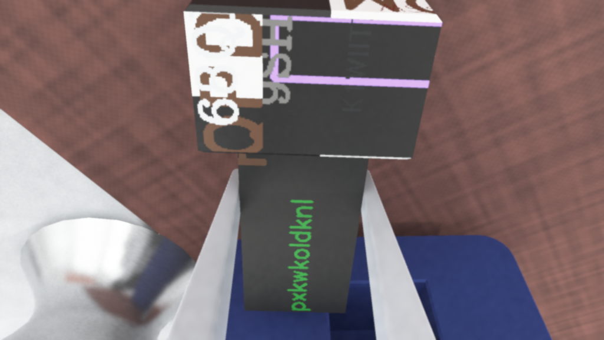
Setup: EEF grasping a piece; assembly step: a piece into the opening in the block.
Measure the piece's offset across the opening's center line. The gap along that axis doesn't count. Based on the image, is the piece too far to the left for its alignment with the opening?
Yes

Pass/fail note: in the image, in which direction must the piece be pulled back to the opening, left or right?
Right

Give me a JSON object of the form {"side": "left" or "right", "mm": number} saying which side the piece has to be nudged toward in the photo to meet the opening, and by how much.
{"side": "right", "mm": 30.1}

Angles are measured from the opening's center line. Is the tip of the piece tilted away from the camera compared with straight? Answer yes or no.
no

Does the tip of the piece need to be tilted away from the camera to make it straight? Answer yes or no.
yes
